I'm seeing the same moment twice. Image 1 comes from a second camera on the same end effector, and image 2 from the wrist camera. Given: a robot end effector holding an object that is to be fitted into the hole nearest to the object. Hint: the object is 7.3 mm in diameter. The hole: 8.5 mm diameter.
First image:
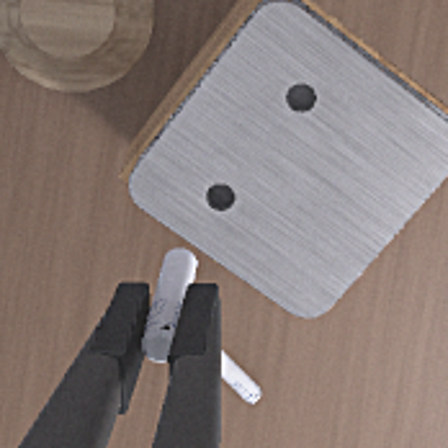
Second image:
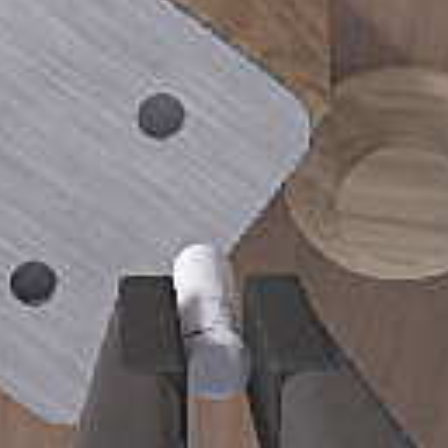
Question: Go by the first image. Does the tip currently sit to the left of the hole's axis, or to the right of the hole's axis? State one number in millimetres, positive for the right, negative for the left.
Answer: -5
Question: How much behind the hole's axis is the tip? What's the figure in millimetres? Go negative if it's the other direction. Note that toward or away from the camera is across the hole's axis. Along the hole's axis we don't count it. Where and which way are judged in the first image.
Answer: -8
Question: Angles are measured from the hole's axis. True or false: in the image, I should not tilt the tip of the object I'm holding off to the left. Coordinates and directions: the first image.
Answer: True
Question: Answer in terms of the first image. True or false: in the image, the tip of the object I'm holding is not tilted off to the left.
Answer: False
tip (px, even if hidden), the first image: (180, 260)
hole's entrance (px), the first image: (220, 197)
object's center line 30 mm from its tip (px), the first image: (163, 335)
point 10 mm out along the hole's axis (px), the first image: (217, 211)
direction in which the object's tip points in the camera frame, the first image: [-0.03, -0.31, 0.95]
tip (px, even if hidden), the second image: (202, 269)
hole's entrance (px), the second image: (161, 116)
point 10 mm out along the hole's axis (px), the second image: (163, 128)
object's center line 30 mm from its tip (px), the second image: (213, 352)
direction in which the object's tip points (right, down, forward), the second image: [0.00, -0.11, 0.99]
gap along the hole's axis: 59 mm
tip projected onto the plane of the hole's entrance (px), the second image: (180, 164)
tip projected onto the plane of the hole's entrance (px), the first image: (209, 168)
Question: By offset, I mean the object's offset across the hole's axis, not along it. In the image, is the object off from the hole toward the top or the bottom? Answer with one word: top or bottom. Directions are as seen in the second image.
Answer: bottom
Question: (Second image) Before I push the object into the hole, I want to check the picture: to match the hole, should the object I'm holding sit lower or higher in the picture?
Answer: higher
